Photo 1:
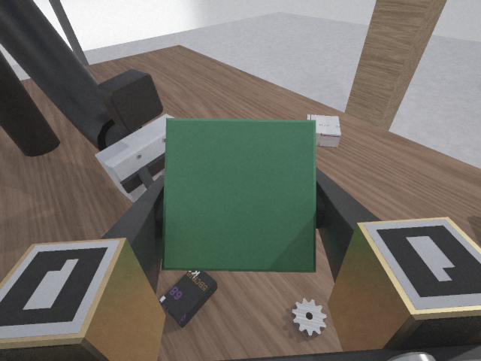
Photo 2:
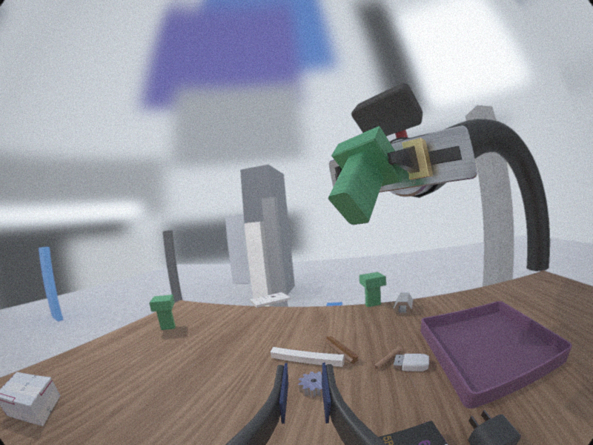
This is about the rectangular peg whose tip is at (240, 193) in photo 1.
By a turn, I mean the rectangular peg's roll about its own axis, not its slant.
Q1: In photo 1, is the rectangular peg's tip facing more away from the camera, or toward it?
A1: Away
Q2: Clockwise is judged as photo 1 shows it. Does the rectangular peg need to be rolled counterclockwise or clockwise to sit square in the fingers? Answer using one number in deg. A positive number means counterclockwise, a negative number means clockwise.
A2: 4
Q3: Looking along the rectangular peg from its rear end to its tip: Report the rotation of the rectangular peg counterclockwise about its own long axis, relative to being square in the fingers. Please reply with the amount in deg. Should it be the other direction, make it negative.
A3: -4
